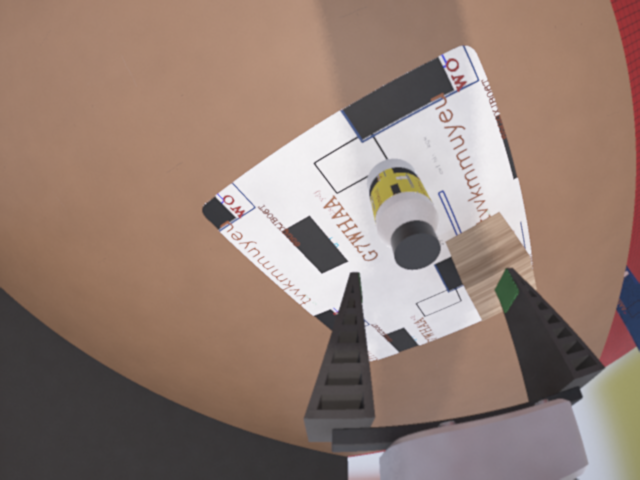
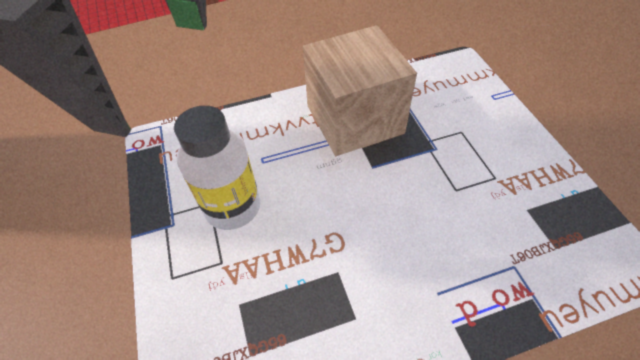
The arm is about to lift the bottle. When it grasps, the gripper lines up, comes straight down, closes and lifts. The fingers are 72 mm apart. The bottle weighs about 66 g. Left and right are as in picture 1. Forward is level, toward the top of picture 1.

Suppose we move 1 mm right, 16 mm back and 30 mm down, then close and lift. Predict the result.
The fingers miss it, and close on air.
